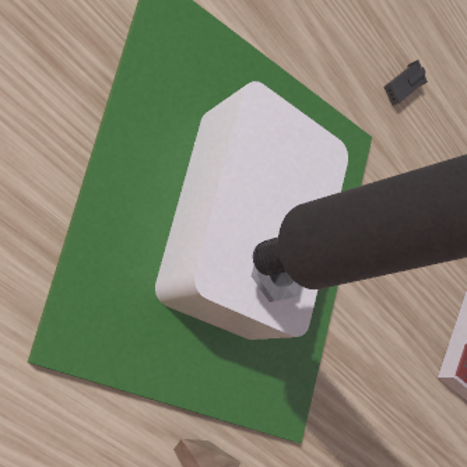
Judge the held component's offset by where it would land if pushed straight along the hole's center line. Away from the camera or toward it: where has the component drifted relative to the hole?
Toward it
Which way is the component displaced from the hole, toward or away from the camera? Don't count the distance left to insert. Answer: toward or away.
toward
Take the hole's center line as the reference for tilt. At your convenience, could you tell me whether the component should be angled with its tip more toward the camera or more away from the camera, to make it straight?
Toward
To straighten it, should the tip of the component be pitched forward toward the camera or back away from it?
The tip should be pitched forward toward the camera.
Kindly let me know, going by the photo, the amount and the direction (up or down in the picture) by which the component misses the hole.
Up, 4.4 mm
